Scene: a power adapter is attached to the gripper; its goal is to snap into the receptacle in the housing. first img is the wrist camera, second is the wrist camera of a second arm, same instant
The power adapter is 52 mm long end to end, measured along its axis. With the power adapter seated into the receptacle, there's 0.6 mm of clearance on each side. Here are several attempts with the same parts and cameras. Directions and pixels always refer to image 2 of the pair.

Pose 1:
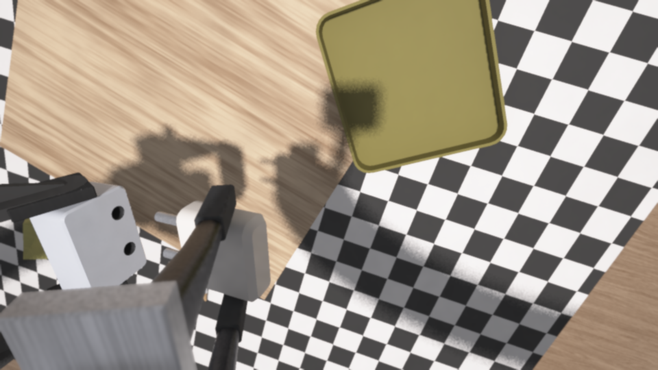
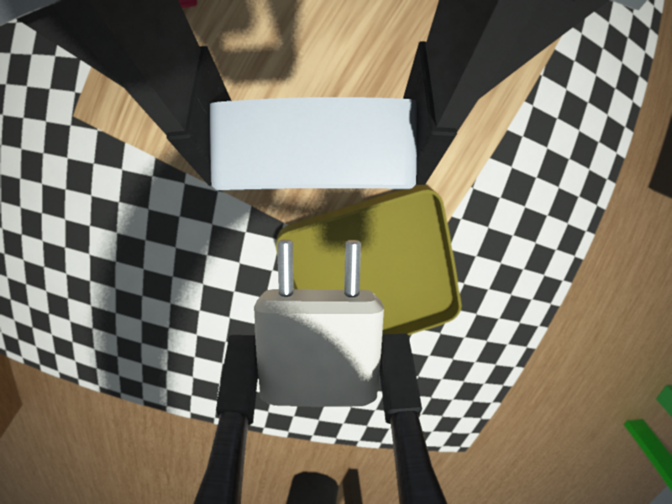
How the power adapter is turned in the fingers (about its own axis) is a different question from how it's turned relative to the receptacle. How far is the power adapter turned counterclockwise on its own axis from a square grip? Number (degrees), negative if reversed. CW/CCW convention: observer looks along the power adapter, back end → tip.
0
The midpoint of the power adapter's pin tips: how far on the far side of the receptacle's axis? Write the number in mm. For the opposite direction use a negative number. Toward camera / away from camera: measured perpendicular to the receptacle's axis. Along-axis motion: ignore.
+4
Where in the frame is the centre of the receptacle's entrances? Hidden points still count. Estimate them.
(322, 180)
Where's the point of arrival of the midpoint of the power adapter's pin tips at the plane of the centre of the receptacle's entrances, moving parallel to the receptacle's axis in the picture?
(318, 179)
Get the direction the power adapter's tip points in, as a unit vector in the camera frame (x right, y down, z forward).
[0.02, -0.97, -0.22]
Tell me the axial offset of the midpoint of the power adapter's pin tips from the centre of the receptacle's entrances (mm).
17 mm

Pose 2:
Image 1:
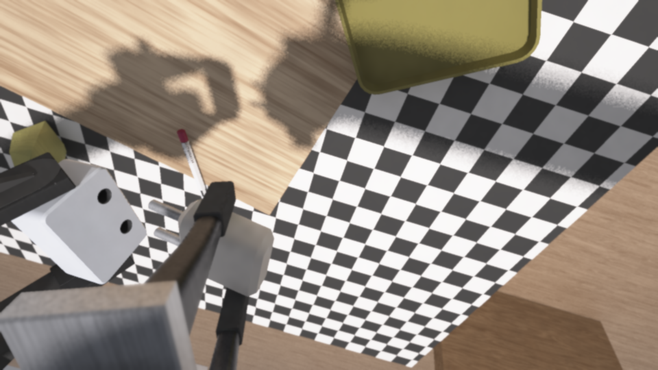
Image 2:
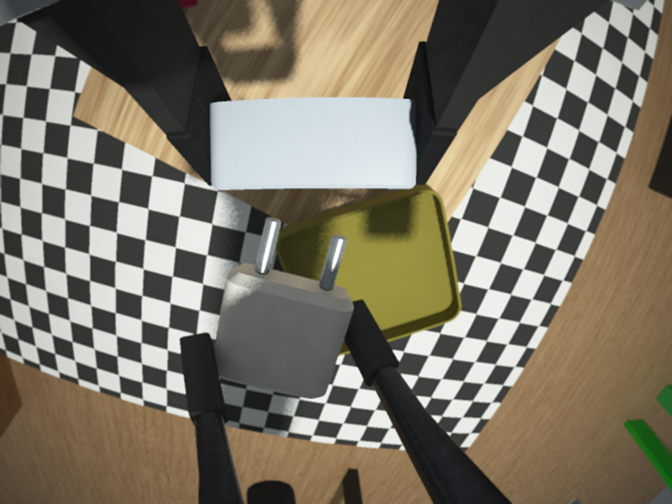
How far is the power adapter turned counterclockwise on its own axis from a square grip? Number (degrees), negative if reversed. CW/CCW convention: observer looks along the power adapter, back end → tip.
+18
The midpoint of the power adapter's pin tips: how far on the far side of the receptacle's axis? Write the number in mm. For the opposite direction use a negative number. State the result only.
+5
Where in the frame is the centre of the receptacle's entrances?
(322, 180)
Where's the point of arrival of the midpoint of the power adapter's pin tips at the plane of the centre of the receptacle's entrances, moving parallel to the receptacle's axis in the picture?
(306, 179)
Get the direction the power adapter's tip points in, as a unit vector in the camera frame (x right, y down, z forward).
[0.27, -0.94, -0.23]
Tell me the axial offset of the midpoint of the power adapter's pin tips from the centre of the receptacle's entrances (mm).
13 mm

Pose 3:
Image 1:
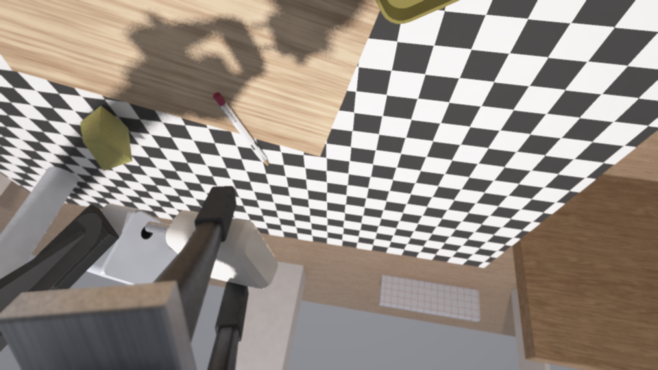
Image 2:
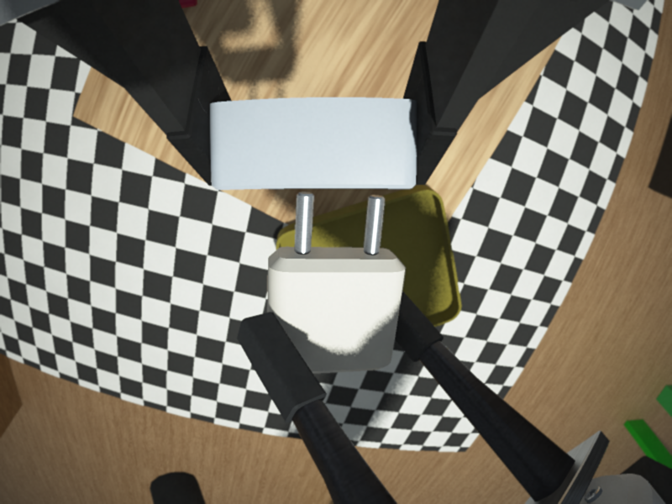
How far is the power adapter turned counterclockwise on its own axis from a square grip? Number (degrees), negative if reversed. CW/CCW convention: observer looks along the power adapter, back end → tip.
+29
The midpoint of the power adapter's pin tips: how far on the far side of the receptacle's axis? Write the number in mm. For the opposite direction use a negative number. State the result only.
0
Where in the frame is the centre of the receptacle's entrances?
(322, 180)
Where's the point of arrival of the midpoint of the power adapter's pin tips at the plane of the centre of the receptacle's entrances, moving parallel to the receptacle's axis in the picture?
(341, 180)
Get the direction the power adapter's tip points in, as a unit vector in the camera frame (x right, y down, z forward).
[0.07, -0.95, -0.30]
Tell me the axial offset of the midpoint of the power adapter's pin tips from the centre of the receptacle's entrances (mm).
4 mm

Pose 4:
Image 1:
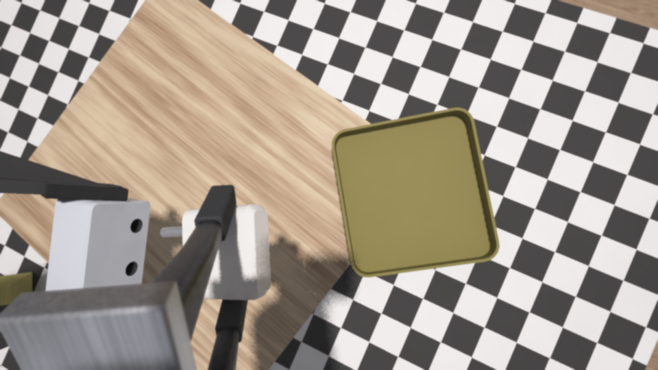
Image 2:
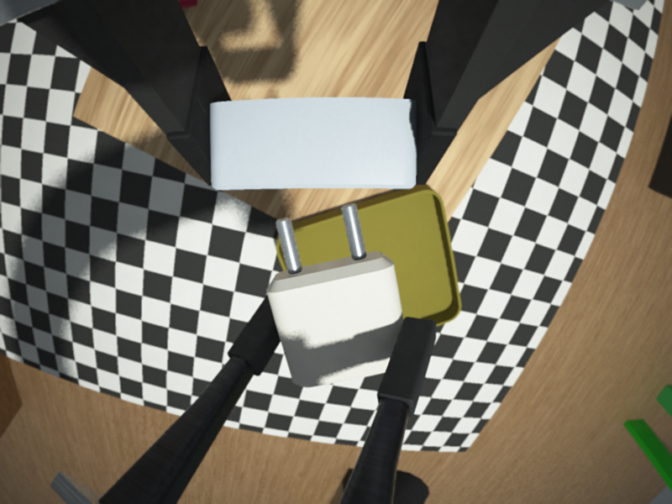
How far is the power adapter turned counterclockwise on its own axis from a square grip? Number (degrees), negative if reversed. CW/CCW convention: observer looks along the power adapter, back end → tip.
-27
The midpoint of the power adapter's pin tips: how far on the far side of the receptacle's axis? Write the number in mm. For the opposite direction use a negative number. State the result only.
+8
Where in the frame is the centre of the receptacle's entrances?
(322, 180)
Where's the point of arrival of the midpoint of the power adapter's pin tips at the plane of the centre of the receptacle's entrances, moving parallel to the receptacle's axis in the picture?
(315, 178)
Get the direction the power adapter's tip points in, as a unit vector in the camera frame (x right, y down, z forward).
[-0.21, -0.96, -0.20]
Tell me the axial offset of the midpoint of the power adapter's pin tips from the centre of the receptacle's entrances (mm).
9 mm
